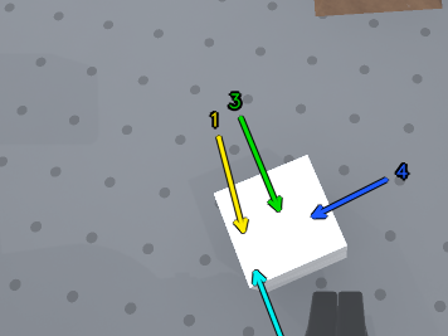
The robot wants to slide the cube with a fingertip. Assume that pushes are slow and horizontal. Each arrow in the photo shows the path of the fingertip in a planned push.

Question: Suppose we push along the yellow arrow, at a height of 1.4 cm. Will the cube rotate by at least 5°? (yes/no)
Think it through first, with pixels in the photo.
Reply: The push goes from (218, 137) to (243, 230).
In the photo, it goes mostly down.
The center of mass is at (285, 228).
The push's line passes left of the center of mass.
Pushing down, left of the center of mass, turns it counterclockwise.
Answer: yes
